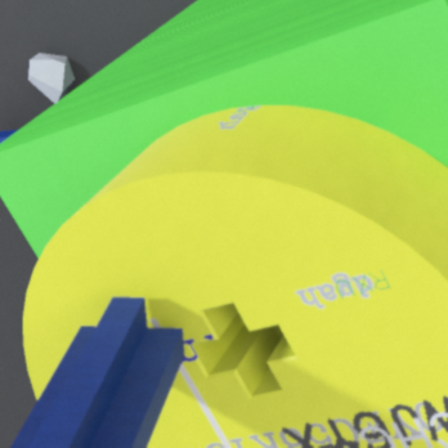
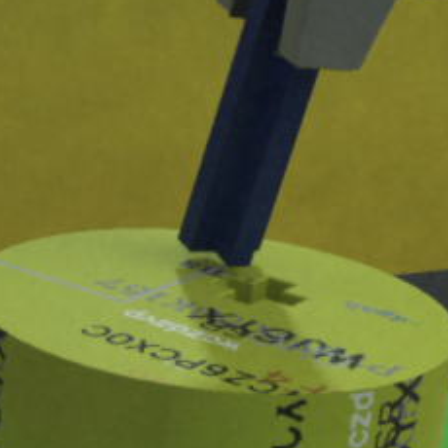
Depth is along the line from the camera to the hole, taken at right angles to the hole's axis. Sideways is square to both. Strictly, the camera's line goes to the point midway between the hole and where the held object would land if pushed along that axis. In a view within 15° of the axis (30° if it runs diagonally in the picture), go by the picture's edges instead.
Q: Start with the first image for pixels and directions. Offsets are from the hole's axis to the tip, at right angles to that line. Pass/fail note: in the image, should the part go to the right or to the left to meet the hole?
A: To the right
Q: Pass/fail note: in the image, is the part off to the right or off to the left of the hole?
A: Off to the left
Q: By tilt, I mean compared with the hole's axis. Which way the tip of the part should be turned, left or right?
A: It should be turned to the right.
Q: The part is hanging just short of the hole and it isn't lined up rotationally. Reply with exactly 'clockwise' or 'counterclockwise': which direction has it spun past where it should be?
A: clockwise
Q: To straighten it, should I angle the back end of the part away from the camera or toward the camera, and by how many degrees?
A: Away from the camera, 10.0 degrees
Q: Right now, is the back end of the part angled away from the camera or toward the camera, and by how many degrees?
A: Toward the camera, 10.0 degrees
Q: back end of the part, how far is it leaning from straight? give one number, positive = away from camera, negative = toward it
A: -10.0°
